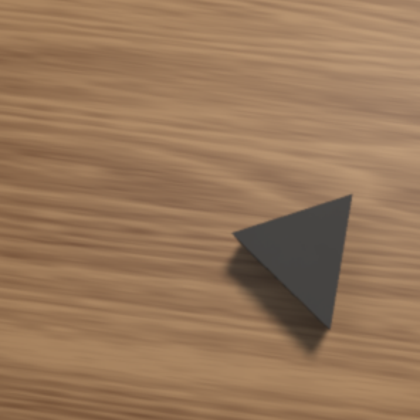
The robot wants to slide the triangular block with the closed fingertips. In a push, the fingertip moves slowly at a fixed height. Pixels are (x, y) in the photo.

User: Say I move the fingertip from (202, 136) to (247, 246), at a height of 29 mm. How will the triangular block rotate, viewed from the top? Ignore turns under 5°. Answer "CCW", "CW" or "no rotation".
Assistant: CCW
